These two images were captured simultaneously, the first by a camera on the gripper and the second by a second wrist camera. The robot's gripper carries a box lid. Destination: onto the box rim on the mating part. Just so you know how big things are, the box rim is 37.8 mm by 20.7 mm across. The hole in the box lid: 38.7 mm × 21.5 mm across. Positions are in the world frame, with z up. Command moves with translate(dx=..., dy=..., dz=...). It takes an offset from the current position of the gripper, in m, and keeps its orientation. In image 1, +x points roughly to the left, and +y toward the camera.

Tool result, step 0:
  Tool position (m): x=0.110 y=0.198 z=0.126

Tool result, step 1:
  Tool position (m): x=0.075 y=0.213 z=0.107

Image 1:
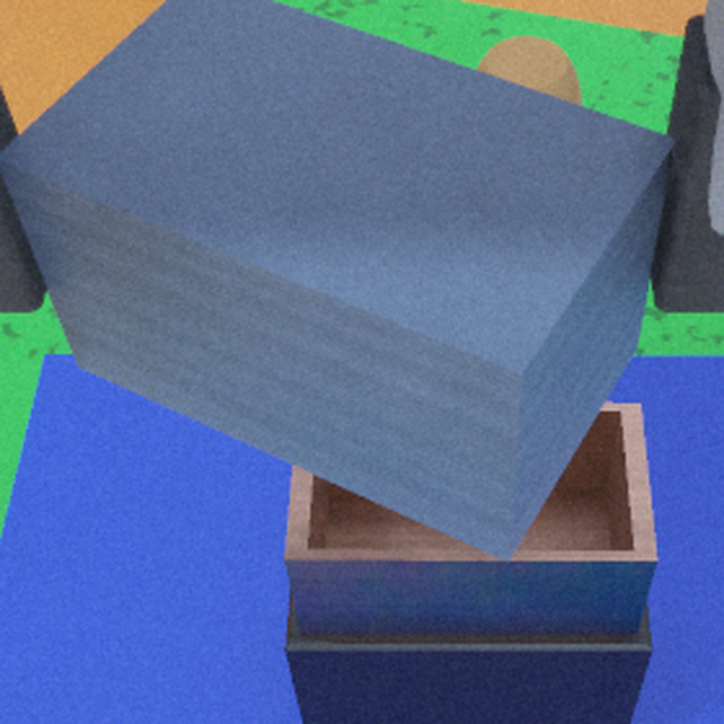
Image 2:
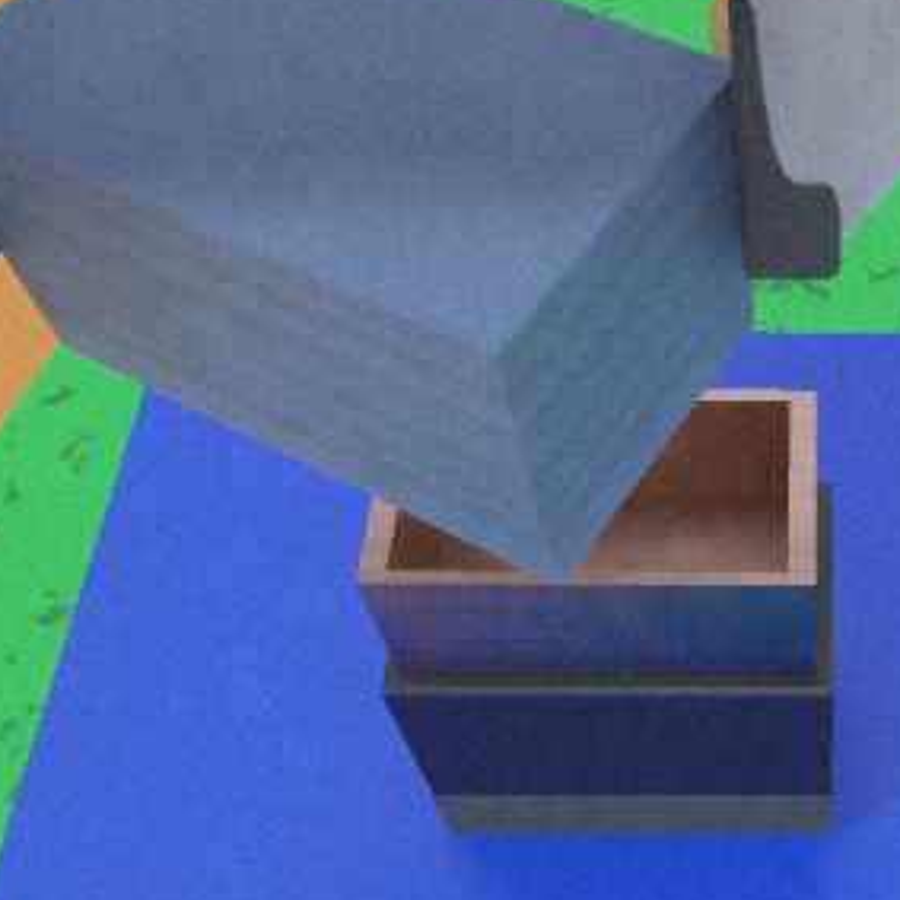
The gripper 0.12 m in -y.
translate(dx=0.000, dy=-0.120, dz=0.000)
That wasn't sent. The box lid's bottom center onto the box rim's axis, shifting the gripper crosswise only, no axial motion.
translate(dx=-0.010, dy=-0.004, dz=0.000)
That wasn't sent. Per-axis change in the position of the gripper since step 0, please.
x=-0.035 y=0.015 z=-0.019
